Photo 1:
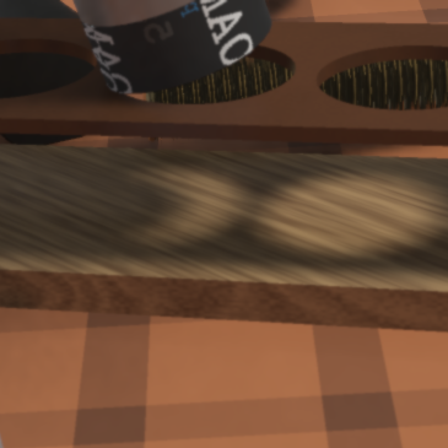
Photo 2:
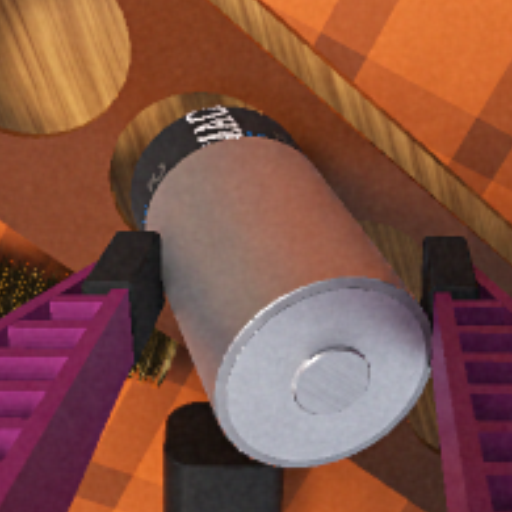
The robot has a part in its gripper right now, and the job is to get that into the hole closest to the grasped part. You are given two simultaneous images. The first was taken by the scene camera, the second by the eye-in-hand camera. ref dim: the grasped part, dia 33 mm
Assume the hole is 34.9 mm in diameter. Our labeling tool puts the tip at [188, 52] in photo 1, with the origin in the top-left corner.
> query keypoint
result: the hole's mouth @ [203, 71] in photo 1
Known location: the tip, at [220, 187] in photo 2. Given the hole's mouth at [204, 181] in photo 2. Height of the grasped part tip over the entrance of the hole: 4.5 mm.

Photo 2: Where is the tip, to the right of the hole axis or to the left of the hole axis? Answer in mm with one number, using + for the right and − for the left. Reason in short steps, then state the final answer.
Tip at [220, 187], hole at [204, 181]
Gap along the axis ≈ 4.5 mm
Pushed straight in, it lands at [220, 179]
Its miss has a component of 15.7 px to the right
Scale that way ≈ 5.35 px/mm
Offset = 15.7 / 5.35 = 2.9 mm
=> 2.9

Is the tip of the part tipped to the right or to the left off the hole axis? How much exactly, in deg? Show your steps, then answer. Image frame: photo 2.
Tip at [220, 187]
50 mm back along its center line: [305, 335]
If it were straight, that would be at [216, 312]
The difference has a component of 91.2 px to the right
At about 6.89 px/mm, that's 91.2 / 6.89 = 13.2 mm
Its rear end leans asin(13.2 / 50) = 15° that way, so its tip points to the left
=> Left, 15°

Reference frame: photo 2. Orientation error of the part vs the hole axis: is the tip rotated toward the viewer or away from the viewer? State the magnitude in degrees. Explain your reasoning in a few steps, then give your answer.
Tip at [220, 187]
50 mm back along its center line: [305, 335]
If it were straight, that would be at [216, 312]
The difference has a component of 26.4 px away from the viewer
At about 6.02 px/mm, that's 26.4 / 6.02 = 4.4 mm
Its rear end leans asin(4.4 / 50) = 5° that way, so its tip points toward the viewer
=> Toward, 5°

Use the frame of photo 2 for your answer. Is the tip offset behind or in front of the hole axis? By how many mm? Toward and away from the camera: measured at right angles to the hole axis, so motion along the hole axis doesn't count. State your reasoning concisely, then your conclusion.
Photo 2: tip at [220, 187], hole at [204, 181]
Photo 1: tip at [188, 52], hole at [203, 71]
Let g be the gap along the axis, d the offset away from photo 2's camera, and s the offset to the right in photo 2
s ≈ 2.9 mm
In photo 2 it looks 1.0 mm out along the axis: 0.35 g + 0.94 d - 0.02 s = 1.0
In photo 1 it looks 3.7 mm out along the axis: 0.94 g + 0.3 d - 0.12 s = 3.7
Solving: g = 4.5 mm, d = -0.5 mm
=> In front, 0.5 mm
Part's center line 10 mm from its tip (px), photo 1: [170, 3]
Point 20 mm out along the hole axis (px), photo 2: [201, 221]
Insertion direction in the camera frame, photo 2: [-0.17, -0.42, 0.89]
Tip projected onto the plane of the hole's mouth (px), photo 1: [190, 75]
